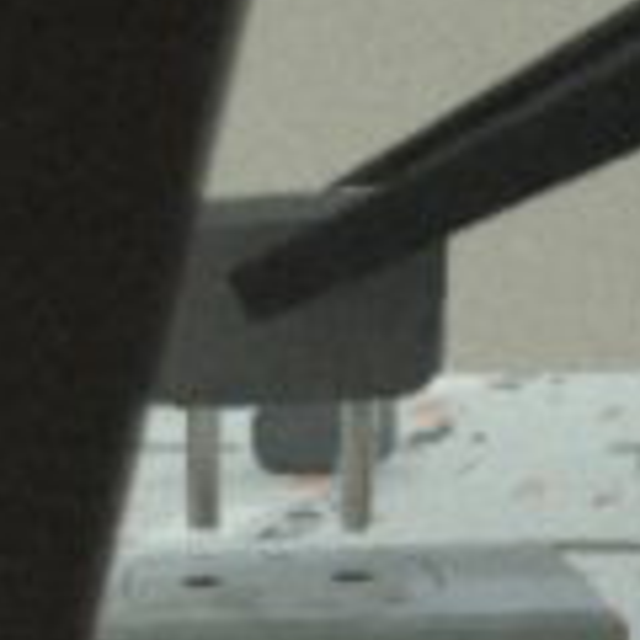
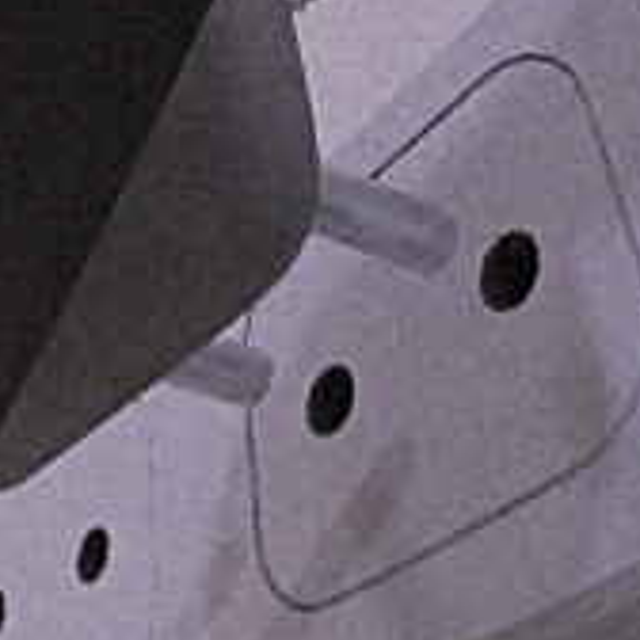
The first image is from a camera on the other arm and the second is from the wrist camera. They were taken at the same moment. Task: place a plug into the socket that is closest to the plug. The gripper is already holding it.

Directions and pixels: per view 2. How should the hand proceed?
It's lined up and straight, so guide it straight in.

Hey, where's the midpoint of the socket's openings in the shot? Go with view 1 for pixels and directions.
(277, 579)

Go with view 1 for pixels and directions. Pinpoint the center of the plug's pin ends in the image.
(279, 526)

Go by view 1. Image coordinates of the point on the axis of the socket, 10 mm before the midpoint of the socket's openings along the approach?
(278, 502)

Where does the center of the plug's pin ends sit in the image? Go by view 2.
(344, 317)

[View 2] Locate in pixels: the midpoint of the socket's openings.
(415, 340)

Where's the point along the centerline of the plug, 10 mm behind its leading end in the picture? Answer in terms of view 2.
(230, 278)

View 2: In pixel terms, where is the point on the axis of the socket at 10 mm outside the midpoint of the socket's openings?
(310, 305)

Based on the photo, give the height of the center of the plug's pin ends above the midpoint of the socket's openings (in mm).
6.9

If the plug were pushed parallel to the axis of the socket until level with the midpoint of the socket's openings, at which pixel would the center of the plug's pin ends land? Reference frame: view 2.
(416, 341)

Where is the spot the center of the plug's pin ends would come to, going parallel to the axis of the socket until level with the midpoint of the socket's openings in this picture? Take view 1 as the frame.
(278, 579)

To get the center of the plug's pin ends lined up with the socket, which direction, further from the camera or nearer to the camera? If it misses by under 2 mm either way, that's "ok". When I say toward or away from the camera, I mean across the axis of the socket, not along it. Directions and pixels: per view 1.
ok

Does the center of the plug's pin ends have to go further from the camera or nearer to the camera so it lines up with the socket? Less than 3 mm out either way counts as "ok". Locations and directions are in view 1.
ok
